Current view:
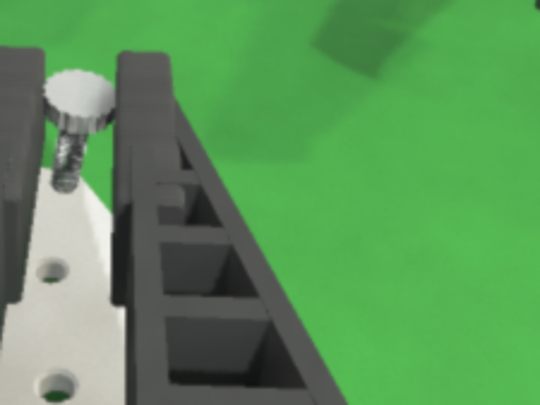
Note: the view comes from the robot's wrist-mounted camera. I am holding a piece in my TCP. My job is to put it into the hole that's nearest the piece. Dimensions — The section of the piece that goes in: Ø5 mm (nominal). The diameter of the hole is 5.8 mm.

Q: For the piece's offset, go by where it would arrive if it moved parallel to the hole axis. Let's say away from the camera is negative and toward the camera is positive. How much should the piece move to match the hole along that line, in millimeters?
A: -2 mm
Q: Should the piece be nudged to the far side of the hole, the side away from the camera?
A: Yes
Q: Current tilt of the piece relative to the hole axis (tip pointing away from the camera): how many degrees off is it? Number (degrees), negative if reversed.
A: 8
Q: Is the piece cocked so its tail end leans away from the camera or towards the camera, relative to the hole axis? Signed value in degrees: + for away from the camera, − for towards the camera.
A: -8
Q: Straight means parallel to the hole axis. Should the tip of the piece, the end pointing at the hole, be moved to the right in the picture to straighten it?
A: Yes
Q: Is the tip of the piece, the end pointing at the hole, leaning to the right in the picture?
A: No
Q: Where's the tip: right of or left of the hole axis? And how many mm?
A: Right, 2 mm
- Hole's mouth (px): (50, 269)
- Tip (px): (63, 184)
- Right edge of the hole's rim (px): (66, 269)
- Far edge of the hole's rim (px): (51, 259)
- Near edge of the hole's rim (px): (50, 280)
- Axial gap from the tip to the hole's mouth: 21 mm
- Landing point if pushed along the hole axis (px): (62, 276)
